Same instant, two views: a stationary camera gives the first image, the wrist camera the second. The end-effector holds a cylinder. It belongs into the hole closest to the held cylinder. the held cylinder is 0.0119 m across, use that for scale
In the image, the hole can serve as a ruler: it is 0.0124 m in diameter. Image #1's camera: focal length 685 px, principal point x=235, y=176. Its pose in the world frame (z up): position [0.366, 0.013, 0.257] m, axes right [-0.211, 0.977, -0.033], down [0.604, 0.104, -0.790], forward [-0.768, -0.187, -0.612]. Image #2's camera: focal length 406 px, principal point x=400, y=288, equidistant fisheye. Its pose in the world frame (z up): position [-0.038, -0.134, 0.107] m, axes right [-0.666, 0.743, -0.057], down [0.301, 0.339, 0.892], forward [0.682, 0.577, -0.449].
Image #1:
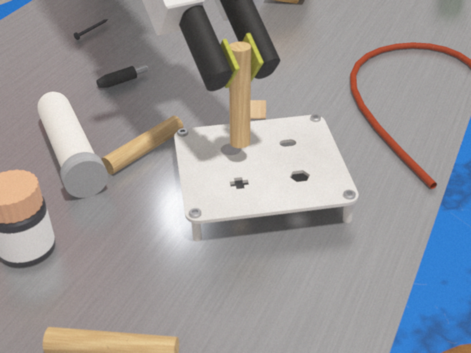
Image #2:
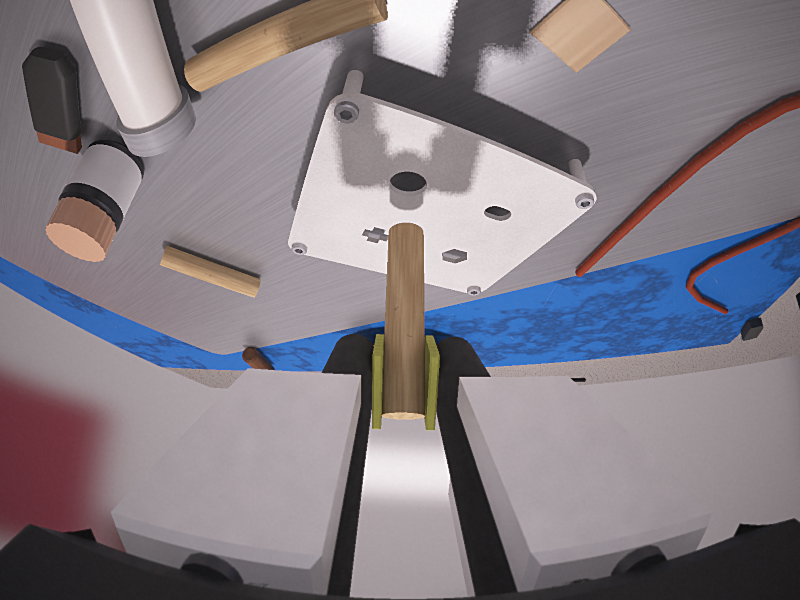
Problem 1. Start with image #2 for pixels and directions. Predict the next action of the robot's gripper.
Swing the cylinder's tail end 2° left, pivoting on its tip. Move the cylinder 12 mm closer to the camera. Then slide it straight in.
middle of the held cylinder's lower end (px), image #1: x=240, y=142
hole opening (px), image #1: x=230, y=149
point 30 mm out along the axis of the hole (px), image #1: x=229, y=106
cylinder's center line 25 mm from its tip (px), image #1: x=239, y=105
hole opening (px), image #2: x=408, y=184
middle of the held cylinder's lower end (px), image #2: x=406, y=232
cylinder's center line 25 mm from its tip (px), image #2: x=405, y=299
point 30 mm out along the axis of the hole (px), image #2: x=403, y=262
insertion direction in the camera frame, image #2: [0.06, -0.89, 0.45]
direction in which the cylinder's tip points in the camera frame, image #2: [0.02, -0.89, 0.46]
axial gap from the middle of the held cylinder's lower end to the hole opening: 12 mm
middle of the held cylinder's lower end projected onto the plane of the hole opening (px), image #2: x=407, y=205
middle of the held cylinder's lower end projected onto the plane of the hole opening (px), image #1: x=240, y=158
